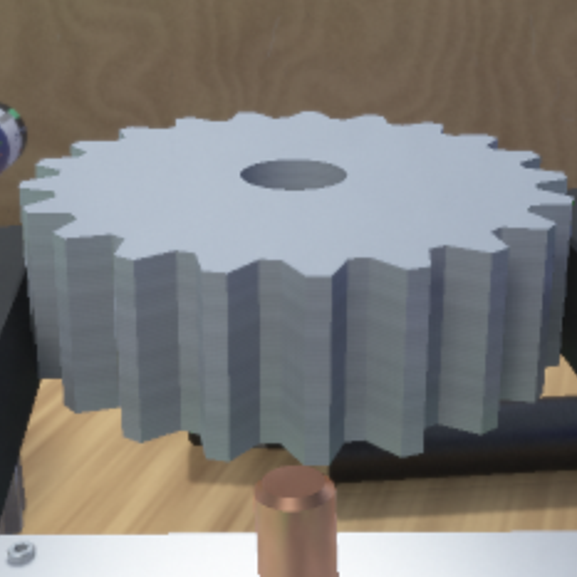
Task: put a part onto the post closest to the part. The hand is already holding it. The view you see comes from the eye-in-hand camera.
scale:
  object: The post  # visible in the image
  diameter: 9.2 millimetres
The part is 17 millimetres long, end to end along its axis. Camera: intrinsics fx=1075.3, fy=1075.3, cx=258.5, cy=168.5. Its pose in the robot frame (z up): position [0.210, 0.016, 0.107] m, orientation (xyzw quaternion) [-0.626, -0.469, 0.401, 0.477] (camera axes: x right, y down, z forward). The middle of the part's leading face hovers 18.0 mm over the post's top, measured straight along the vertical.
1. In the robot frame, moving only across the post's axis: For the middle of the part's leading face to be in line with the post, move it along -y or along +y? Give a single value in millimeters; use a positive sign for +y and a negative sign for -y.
-1
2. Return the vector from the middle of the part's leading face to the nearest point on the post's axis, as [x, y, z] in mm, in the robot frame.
[1.3, -1.2, 0.0]
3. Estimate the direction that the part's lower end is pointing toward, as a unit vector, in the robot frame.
[-0.07, -0.03, -1.00]
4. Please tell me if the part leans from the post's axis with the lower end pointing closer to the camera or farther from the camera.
Farther
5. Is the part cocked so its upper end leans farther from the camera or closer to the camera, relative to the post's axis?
Closer
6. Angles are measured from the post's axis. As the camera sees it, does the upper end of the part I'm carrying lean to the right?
Yes
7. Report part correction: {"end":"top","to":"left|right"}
{"end":"top","to":"left"}
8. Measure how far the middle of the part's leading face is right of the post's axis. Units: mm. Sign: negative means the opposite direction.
1
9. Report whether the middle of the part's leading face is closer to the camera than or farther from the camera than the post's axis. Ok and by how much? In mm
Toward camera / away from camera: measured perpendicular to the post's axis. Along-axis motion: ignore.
Farther, 2 mm
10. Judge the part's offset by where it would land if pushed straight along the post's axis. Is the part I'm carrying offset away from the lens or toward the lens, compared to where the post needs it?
It's offset away from the lens.
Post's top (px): (293, 481)
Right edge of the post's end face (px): (325, 479)
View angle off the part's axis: 65°
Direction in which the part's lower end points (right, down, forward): [0.01, 0.96, 0.28]
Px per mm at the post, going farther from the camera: 4.5
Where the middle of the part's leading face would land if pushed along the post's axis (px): (300, 473)
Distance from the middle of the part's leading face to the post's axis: 2 mm
